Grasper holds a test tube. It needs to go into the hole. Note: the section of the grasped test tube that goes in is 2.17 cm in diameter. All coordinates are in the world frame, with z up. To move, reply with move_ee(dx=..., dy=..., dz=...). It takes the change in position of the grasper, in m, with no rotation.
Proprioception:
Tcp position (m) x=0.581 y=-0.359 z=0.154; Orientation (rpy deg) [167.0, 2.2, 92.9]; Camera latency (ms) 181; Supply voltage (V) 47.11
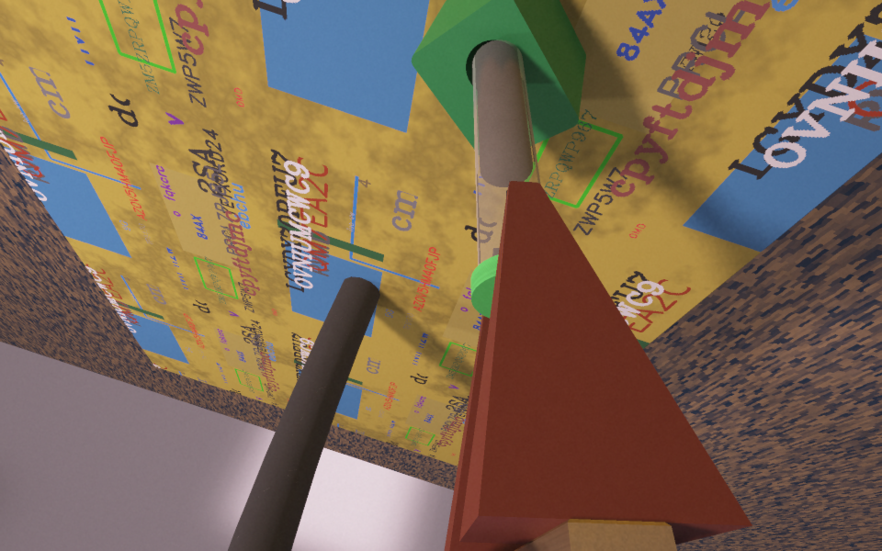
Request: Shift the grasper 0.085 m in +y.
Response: move_ee(dx=0.000, dy=0.085, dz=0.000)
